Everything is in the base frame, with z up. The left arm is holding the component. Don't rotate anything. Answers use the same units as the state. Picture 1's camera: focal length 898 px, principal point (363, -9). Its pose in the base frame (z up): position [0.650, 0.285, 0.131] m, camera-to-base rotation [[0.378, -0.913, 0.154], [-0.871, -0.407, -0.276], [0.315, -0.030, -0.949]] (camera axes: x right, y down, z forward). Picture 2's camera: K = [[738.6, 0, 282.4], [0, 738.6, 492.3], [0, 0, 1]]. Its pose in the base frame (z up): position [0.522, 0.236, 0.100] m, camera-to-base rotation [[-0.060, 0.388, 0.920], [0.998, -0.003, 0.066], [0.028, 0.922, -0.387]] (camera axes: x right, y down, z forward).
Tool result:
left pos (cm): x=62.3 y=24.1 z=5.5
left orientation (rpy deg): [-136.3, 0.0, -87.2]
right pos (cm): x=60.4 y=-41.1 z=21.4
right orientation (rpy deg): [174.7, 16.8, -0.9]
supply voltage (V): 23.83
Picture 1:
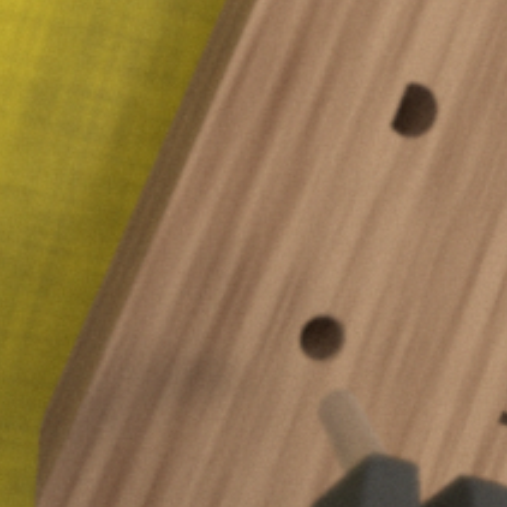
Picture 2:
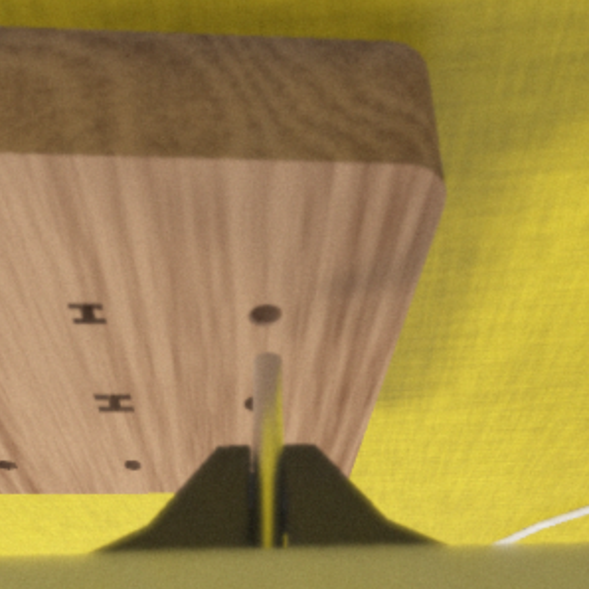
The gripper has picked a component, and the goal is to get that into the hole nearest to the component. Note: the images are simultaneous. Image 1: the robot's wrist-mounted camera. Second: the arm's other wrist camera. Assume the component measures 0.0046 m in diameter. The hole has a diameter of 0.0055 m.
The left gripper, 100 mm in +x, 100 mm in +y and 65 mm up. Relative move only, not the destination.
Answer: x=10.0 y=10.0 z=6.5

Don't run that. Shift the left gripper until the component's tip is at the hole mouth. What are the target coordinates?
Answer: x=62.7 y=24.1 z=4.3
